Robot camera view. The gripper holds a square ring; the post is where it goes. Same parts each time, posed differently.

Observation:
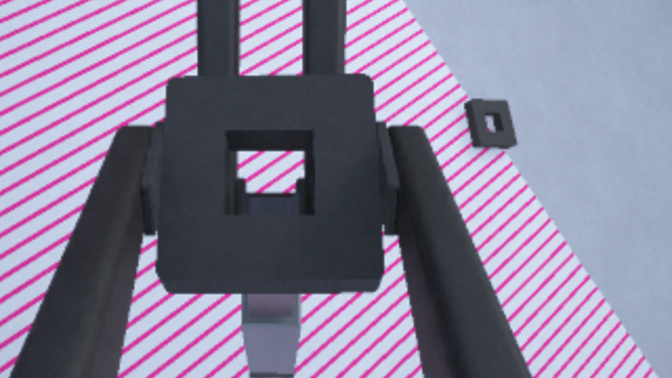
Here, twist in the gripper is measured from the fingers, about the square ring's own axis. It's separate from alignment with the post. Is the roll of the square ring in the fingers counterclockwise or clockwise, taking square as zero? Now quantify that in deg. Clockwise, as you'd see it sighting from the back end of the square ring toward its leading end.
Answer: 0°

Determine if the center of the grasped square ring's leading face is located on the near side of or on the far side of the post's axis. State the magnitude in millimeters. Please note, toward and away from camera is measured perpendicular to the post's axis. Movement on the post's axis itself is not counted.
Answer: 4 mm to the far side
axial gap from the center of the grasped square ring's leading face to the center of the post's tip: 2 mm

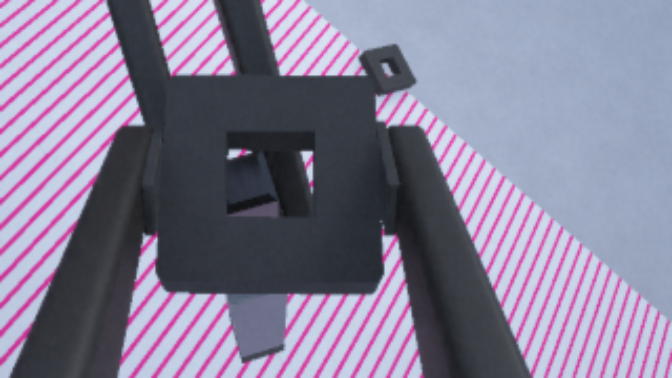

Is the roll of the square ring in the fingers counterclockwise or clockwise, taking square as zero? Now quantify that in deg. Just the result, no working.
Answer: 0°

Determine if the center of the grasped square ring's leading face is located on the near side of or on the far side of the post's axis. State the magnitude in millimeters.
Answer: 2 mm to the near side
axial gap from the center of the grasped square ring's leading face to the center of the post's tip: 0 mm

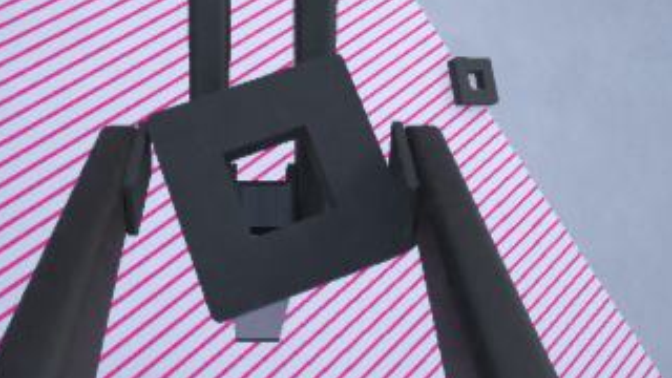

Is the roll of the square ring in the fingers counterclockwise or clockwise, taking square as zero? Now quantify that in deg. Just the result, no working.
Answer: 20° counterclockwise

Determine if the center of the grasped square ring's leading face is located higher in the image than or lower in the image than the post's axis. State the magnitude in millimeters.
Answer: 2 mm higher

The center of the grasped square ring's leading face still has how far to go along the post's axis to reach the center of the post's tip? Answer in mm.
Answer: Hard to tell when looking along the axis: roughly 0 to 11 mm. A side view would help.

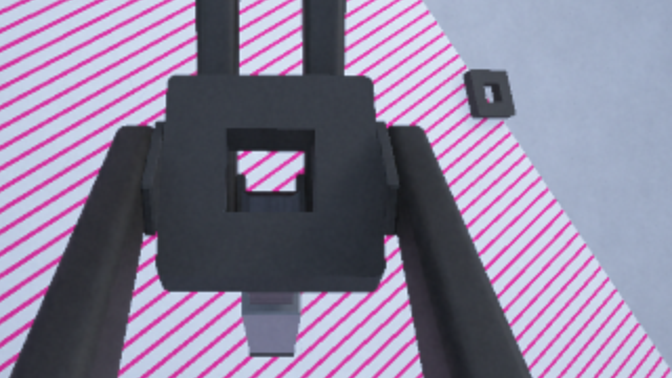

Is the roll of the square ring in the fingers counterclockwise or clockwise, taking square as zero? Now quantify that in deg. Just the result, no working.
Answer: 0°

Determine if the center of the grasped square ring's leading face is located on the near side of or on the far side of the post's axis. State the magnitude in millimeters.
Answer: 4 mm to the far side

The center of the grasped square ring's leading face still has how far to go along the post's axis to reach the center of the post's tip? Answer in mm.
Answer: Hard to tell when looking along the axis: roughly 0 to 12 mm. A side view would help.

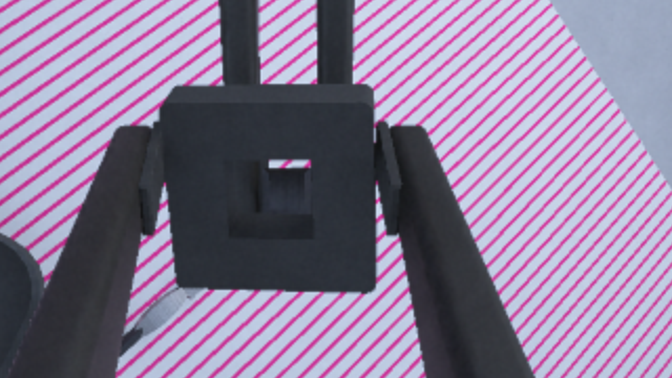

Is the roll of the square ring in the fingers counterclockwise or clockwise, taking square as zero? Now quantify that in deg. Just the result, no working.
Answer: 3° counterclockwise

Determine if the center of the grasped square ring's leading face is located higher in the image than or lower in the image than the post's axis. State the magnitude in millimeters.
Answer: 1 mm higher

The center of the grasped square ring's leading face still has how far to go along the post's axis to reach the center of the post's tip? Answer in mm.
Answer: Hard to tell when looking along the axis: roughly 13 to 31 mm. A side view would help.
